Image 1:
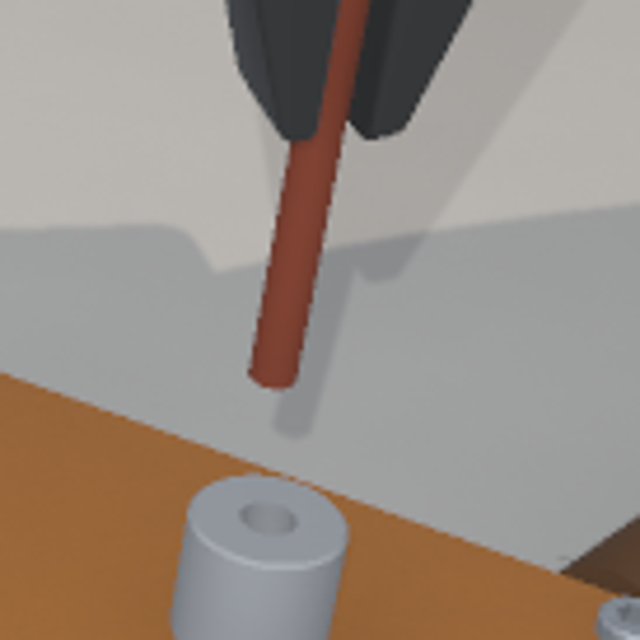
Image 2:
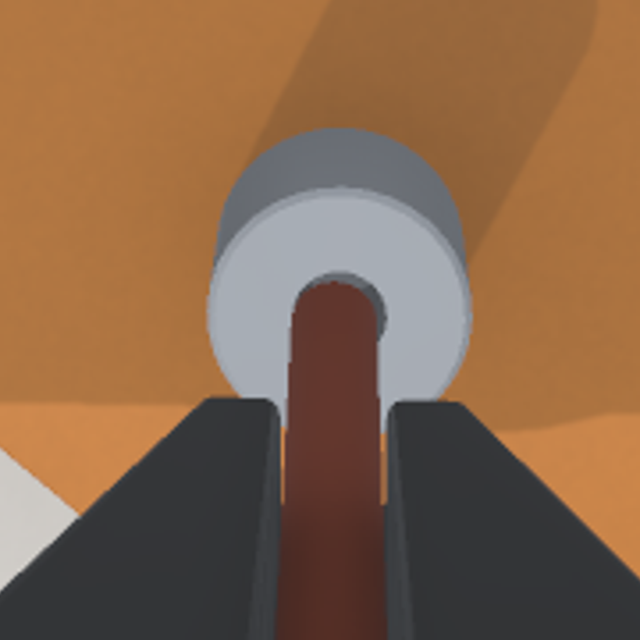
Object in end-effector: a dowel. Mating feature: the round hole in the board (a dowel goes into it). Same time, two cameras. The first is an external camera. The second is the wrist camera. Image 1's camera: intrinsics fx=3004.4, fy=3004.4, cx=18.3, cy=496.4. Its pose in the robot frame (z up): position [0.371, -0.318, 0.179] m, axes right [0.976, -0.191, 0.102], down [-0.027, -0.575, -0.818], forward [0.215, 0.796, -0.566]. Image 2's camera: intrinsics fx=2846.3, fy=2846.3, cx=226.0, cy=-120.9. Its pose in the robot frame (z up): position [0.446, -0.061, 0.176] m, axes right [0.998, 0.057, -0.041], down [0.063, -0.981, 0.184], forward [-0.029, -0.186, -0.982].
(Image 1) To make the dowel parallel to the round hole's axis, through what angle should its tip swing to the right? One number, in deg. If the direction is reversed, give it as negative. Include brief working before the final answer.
Tip at (272, 375)
30 mm back along its center line: (330, 68)
If it were straight, that would be at (327, 65)
The difference has a component of 2.9 px to the right
At about 12.35 px/mm, that's 2.9 / 12.35 = 0.2 mm
Its rear end leans asin(0.2 / 30) = 0° that way
Answer: 0
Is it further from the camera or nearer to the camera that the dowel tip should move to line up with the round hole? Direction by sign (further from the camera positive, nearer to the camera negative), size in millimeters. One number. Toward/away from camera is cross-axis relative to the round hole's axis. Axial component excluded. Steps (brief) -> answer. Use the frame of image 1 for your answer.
Image 1: tip at (272, 375), round hole at (268, 518)
Image 2: tip at (334, 322), round hole at (339, 317)
Let g be the gap along the axis, d the offset away from image 1's camera, and s the offset to the right in image 1
s ≈ -1.9 mm
In image 1 it looks 12.3 mm out along the axis: 0.83 g + 0.56 d = 12.3
In image 2 it looks 0.3 mm out along the axis: 0.33 g - 0.86 d + 0.38 s = 0.3
Solving: g = 12.4 mm, d = 3.6 mm
Answer: -3.6
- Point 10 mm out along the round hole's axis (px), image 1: (286, 424)
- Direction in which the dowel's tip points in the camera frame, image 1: [-0.11, 0.81, 0.58]
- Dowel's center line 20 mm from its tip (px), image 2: (332, 489)
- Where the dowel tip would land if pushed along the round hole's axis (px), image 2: (334, 244)
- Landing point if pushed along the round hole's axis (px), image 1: (251, 492)
